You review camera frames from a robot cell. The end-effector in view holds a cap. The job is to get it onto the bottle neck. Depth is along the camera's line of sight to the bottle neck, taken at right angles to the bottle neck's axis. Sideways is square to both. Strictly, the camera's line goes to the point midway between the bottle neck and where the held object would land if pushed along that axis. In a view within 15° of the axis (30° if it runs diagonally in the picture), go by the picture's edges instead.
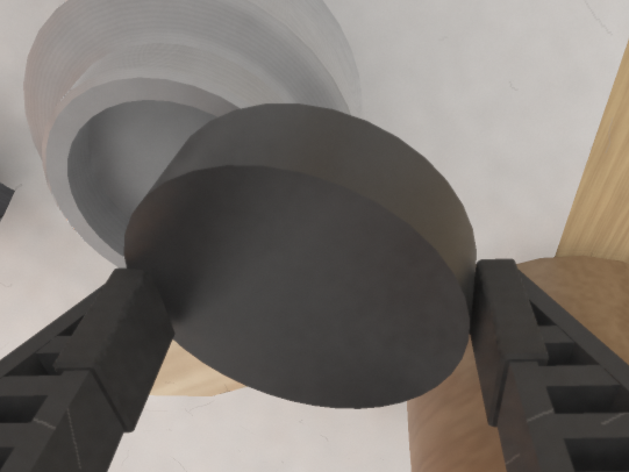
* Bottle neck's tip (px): (184, 206)
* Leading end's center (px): (319, 253)
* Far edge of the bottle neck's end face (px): (173, 290)
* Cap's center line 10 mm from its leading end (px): (303, 296)
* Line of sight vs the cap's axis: 45.7°
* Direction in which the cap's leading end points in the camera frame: [0.19, -0.77, 0.60]
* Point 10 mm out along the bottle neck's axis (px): (170, 241)
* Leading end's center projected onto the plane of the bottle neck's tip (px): (323, 212)

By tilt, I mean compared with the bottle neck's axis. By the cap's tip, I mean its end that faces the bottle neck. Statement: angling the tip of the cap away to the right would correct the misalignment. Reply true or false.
false

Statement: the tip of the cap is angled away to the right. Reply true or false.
true

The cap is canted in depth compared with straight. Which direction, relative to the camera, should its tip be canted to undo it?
Away from the camera

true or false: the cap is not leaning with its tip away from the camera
true
